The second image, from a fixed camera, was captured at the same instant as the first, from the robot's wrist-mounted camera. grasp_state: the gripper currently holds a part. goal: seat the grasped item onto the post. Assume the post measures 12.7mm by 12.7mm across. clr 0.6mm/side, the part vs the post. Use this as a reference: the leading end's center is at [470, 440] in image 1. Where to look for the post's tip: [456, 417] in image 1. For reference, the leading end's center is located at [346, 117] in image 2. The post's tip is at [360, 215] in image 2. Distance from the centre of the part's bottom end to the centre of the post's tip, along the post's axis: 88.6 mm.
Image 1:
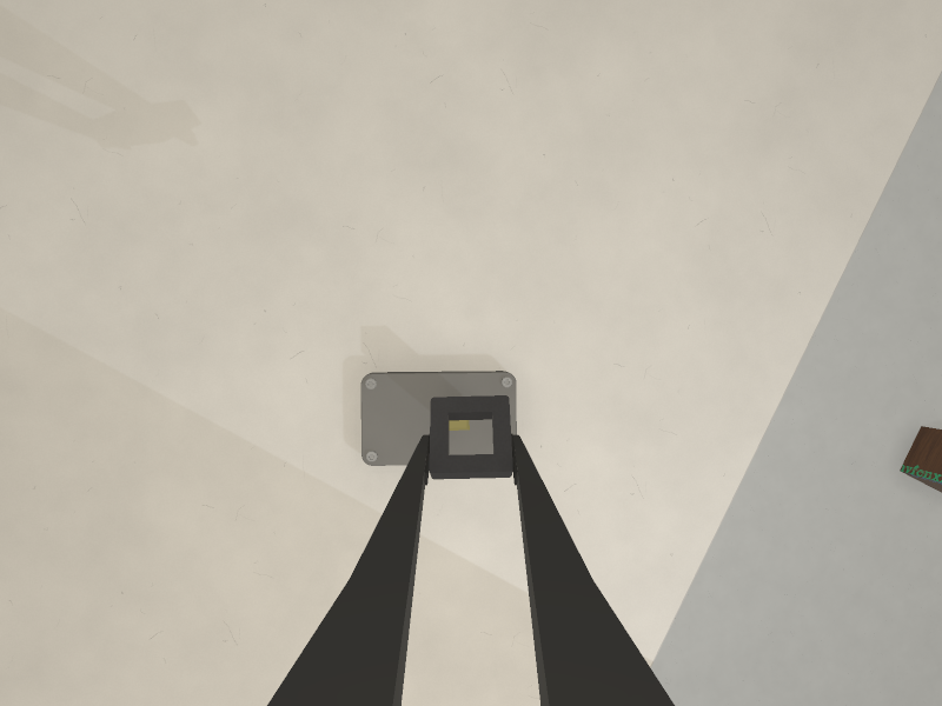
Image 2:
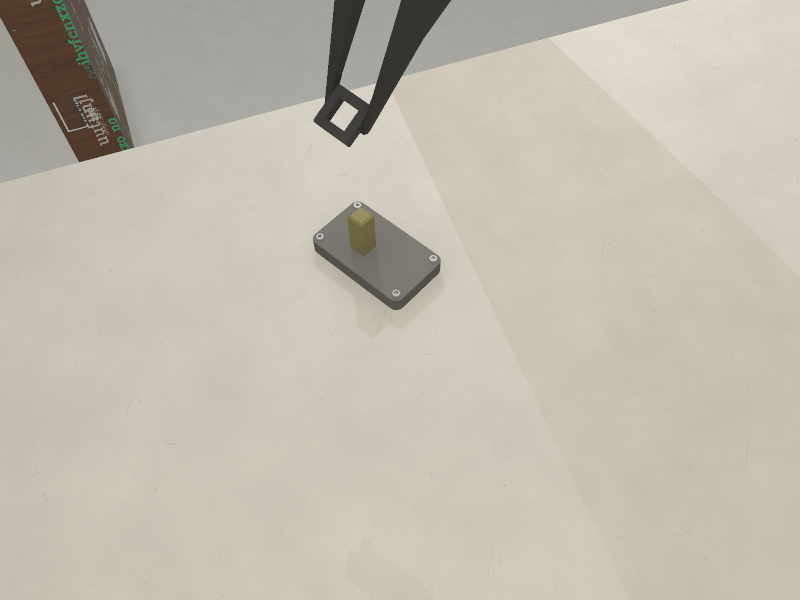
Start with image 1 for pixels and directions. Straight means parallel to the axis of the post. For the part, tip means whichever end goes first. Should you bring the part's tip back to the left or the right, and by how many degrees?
The left, 5.2°
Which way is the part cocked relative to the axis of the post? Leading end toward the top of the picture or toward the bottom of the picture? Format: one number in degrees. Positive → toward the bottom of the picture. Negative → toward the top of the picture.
31.3
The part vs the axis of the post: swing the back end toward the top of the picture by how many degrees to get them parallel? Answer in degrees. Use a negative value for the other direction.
-31.3
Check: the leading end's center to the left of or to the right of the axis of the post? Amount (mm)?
0 mm
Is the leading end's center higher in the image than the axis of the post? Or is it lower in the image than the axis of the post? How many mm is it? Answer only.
Higher, 5 mm
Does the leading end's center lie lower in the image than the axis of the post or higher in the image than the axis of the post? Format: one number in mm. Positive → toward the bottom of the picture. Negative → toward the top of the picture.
-5
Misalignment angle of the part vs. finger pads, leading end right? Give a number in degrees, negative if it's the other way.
1.4
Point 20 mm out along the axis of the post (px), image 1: [458, 423]
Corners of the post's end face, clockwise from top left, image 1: [445, 407], [466, 407], [466, 427], [446, 428]
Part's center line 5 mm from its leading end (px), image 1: [470, 434]
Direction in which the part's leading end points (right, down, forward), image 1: [0.02, 0.50, 0.87]
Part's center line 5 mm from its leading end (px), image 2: [342, 114]
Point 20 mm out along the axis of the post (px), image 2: [359, 195]
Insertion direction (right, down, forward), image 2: [0.01, 0.55, 0.84]
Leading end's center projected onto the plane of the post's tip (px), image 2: [355, 219]
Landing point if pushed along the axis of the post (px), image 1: [456, 407]
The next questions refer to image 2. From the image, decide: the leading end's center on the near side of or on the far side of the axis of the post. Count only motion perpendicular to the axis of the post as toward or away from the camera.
Near side
